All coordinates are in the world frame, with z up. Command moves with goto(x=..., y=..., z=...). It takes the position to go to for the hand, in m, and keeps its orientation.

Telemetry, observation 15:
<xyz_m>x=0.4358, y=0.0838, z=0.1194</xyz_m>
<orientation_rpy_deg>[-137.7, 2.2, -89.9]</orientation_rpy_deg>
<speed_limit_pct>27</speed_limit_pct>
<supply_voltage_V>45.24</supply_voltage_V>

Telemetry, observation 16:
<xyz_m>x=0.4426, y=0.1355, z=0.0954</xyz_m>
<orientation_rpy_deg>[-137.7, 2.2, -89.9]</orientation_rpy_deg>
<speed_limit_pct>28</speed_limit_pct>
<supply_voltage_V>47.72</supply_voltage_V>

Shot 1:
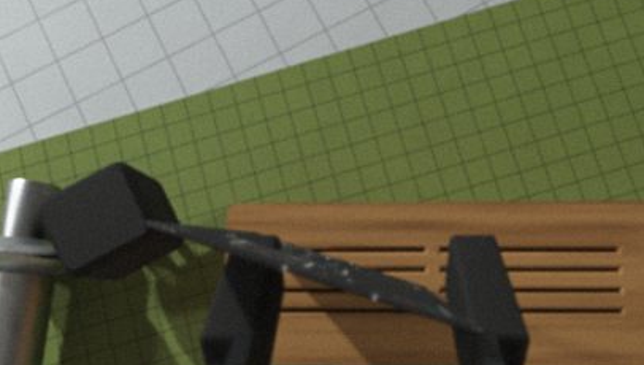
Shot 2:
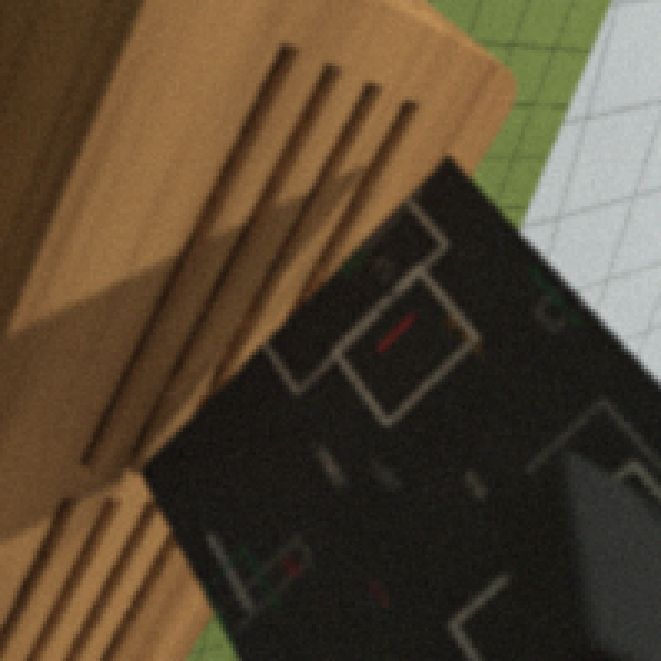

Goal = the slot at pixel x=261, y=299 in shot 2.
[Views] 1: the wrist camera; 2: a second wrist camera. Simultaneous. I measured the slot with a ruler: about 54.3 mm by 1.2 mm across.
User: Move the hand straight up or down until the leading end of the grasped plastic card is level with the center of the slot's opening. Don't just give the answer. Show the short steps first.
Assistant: Now at x=0.4426, y=0.1355, z=0.0954
Move by x=0.0000, y=0.0000, z=-0.0025
x: 0.4426 + 0.0000 = 0.4426
y: 0.1355 + 0.0000 = 0.1355
z: 0.0954 - 0.0025 = 0.0929
=> goto(x=0.4426, y=0.1355, z=0.0929)
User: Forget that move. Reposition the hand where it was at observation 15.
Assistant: goto(x=0.4358, y=0.0838, z=0.1194)
